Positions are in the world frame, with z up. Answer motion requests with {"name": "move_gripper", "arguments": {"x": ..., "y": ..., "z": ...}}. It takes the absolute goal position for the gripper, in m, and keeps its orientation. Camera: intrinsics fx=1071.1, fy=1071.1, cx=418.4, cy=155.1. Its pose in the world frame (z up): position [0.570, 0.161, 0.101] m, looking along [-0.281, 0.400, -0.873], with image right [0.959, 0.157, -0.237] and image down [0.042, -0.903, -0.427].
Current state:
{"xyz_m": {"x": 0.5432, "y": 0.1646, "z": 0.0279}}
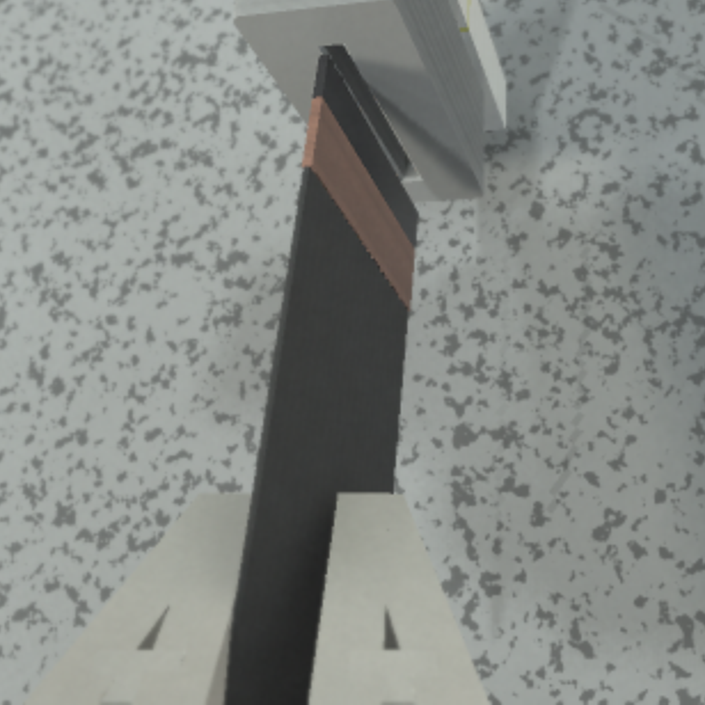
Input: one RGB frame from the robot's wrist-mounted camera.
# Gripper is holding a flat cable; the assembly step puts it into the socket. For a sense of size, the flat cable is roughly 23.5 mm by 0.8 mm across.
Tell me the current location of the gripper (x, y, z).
{"x": 0.5432, "y": 0.1646, "z": 0.0279}
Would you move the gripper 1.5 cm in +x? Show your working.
Now at {"x": 0.5432, "y": 0.1646, "z": 0.0279}
Move by {"x": 0.0150, "y": 0.0000, "z": 0.0000}
x: 0.5432 + 0.0150 = 0.5582
y: 0.1646 + 0.0000 = 0.1646
z: 0.0279 + 0.0000 = 0.0279
So: {"name": "move_gripper", "arguments": {"x": 0.5582, "y": 0.1646, "z": 0.0279}}
